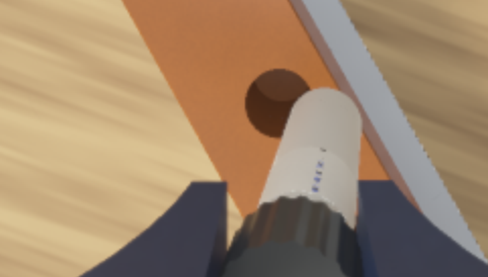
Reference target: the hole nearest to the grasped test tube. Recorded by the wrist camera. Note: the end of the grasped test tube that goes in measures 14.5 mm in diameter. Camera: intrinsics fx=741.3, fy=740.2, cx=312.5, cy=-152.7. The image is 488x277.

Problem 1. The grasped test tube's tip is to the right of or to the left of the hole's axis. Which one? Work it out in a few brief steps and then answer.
Tip at [325, 122], hole at [279, 103]
Gap along the axis ≈ 13.8 mm
Pushed straight in, it lands at [323, 102]
Its miss has a component of 44.7 px to the right
Scale that way ≈ 4.55 px/mm
Offset = 44.7 / 4.55 = 9.8 mm
So: Right

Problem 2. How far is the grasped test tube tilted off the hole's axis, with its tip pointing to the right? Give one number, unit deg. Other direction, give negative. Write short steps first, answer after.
Tip at [325, 122]
50 mm back along its center line: [297, 257]
If it were straight, that would be at [336, 241]
The difference has a component of 38.6 px to the left
At about 7.46 px/mm, that's 38.6 / 7.46 = 5.2 mm
Its rear end leans asin(5.2 / 50) = 6° that way, so its tip points to the right
So: +6

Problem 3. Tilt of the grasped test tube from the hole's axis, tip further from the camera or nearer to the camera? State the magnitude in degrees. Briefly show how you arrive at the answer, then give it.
If it were straight, the grasped test tube would be seen about 18° from end-on
It's seen about 20° from end-on
Its rear end leans 20 - 18 = 2° further from the camera, so its tip points nearer to the camera
So: Nearer, 2°
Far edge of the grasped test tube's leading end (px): [325, 154]
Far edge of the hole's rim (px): [278, 138]
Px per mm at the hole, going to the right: 4.6
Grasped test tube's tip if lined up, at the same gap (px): [276, 123]
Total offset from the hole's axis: 9.8 mm
